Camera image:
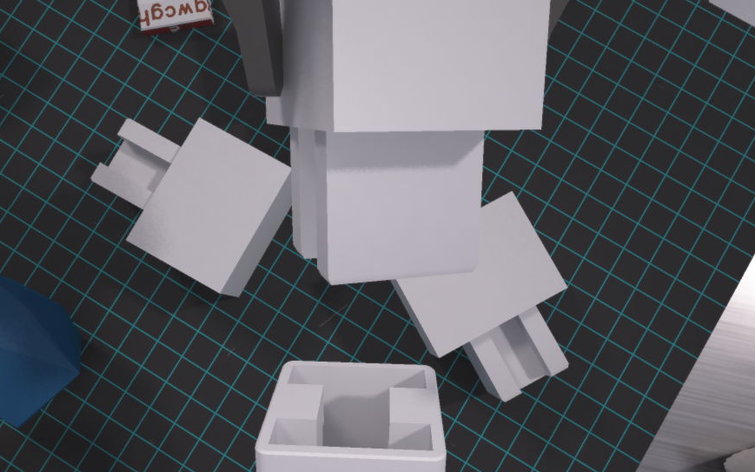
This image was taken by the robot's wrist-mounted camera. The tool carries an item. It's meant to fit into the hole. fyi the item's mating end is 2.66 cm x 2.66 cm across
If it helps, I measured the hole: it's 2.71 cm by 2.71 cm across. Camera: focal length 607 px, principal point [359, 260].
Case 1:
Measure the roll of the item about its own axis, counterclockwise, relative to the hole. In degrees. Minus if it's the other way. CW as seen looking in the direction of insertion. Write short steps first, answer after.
Across its tip, its midline runs from [312, 266] to [440, 255]
Matched to the hole, that would run from [311, 260] to [447, 261]
So it's rolled about 21° counterclockwise
Final answer: 21
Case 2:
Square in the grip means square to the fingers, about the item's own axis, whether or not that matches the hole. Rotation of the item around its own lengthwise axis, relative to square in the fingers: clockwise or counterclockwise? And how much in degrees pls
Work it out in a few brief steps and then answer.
Across its tip, its midline runs from [312, 266] to [440, 255]
Square in the fingers, that would run from [311, 260] to [447, 261]
So it's rolled about 21° counterclockwise
Final answer: 21° counterclockwise
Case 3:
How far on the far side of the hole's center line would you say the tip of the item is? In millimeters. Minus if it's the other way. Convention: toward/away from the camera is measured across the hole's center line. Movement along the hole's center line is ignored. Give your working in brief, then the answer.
Tip at [378, 260], hole at [354, 402]
Gap along the axis ≈ 24.8 mm
Pushed straight in, it lands at [375, 378]
Its miss has a component of 24.2 px away from the camera
Scale that way ≈ 2.72 px/mm
Offset = 24.2 / 2.72 = 8.9 mm
Final answer: 8.9
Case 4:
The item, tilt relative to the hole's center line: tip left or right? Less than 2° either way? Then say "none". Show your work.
Tip at [378, 260]
30 mm back along its center line: [379, 93]
If it were straight, that would be at [382, 93]
The difference has a component of 2.5 px left
At about 5.81 px/mm, that's 2.5 / 5.81 = 0.4 mm
Its back end leans asin(0.4 / 30) = 1° that way, so its tip points right
Final answer: none
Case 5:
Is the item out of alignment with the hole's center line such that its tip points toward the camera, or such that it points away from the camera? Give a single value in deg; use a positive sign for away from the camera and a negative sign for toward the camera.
-5
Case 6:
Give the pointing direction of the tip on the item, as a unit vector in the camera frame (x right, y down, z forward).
[0.00, 0.97, 0.24]
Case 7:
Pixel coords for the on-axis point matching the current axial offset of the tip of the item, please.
[356, 277]
